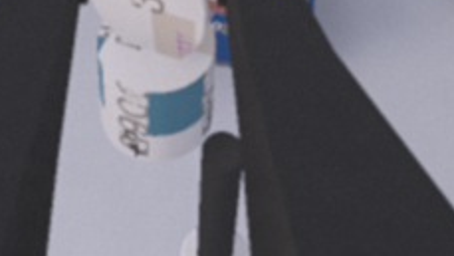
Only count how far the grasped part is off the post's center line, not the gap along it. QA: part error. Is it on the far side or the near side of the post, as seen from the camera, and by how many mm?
Far side, 5 mm
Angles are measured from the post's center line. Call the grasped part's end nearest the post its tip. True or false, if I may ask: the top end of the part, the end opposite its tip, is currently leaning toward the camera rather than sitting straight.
False
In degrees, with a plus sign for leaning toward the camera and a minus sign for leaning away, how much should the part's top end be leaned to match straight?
+8°
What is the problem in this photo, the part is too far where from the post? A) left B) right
A
